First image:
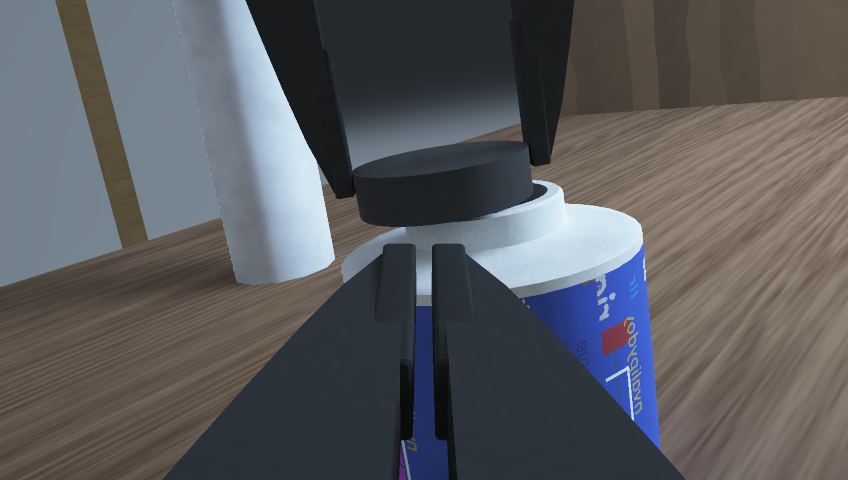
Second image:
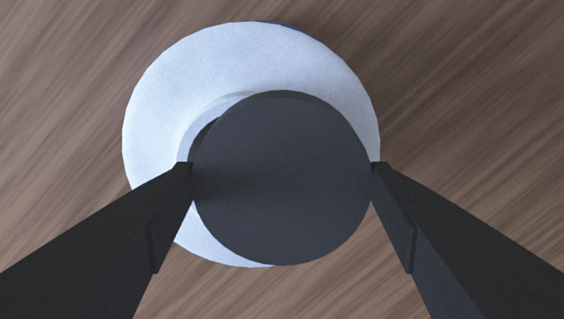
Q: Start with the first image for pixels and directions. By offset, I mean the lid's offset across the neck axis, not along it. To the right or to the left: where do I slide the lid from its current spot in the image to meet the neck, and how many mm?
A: To the right, 10.9 mm
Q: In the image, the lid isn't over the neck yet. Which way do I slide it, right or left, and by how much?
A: Right, 10.9 mm
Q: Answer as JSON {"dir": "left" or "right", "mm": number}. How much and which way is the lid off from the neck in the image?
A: {"dir": "left", "mm": 10.9}
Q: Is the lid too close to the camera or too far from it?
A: Too close
